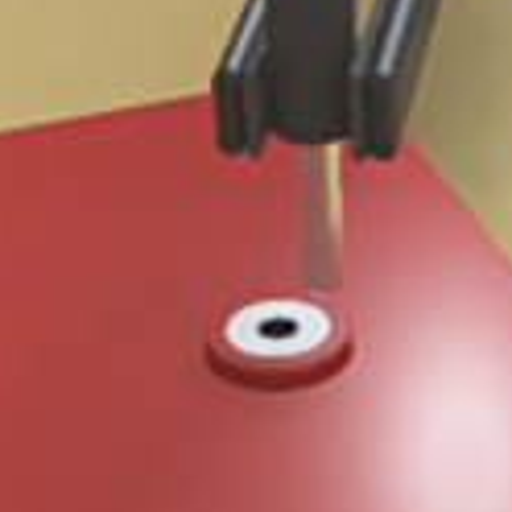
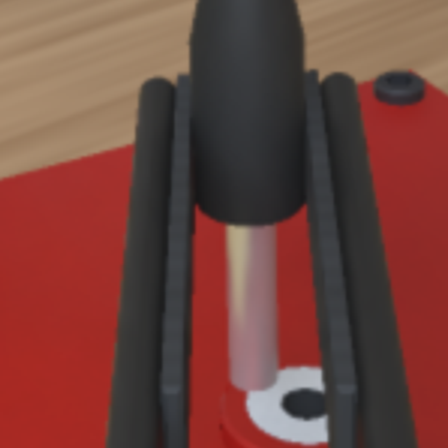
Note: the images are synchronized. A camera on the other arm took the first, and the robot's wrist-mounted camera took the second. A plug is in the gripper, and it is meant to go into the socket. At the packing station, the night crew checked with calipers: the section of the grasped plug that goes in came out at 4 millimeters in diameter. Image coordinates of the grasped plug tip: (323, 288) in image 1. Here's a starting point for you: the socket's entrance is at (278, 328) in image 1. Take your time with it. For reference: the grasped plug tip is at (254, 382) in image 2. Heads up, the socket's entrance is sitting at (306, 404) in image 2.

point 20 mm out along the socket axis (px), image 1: (266, 148)
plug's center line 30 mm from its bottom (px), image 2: (247, 59)
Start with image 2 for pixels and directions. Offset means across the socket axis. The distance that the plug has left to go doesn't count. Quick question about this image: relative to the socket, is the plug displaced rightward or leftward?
It's displaced leftward.
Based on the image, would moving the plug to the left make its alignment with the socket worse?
Yes
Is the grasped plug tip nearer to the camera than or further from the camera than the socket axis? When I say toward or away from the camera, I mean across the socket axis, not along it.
nearer
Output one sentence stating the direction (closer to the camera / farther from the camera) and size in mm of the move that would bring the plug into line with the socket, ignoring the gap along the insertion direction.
Move it 1.9 mm farther from the camera.
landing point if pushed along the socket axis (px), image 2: (254, 417)
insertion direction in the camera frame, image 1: [0.07, 0.87, 0.49]
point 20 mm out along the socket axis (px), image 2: (306, 203)
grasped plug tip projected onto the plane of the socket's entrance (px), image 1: (325, 321)
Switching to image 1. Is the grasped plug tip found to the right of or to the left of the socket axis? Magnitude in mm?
right, 4.7 mm
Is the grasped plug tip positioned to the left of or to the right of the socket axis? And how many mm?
right, 4.7 mm
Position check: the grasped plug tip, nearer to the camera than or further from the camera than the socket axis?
further
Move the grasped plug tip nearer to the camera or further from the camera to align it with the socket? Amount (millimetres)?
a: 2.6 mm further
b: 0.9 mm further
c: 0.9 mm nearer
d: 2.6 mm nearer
c
